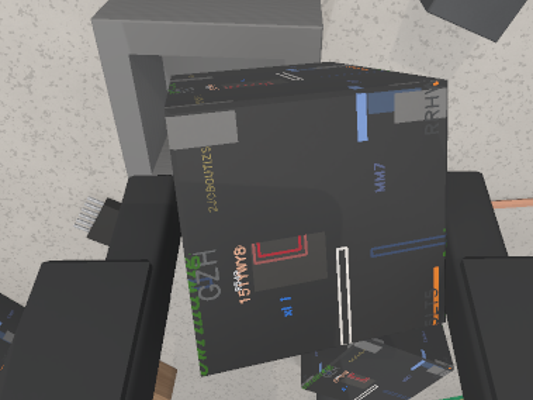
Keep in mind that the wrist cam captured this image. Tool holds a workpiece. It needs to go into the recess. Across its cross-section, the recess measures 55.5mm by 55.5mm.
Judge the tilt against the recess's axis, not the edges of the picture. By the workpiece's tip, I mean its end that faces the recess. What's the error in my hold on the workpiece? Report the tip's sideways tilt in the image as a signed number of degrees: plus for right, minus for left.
-8°

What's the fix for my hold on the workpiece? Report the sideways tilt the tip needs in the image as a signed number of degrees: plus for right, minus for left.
8°

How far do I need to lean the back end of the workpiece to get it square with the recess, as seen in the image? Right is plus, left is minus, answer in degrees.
-8°

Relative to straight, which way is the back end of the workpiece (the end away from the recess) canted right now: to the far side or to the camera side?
Camera side

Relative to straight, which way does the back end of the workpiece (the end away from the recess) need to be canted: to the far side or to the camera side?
Far side

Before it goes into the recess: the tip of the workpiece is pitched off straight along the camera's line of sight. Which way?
Away from the lens

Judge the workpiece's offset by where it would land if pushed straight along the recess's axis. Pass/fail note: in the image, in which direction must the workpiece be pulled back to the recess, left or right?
Left

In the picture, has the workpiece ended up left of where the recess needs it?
No

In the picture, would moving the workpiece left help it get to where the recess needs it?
Yes

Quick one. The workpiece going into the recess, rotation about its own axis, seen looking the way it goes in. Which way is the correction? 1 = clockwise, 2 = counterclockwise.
1

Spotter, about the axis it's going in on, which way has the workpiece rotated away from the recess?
Counterclockwise

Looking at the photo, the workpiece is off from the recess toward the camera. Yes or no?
Yes

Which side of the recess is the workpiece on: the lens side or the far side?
the lens side
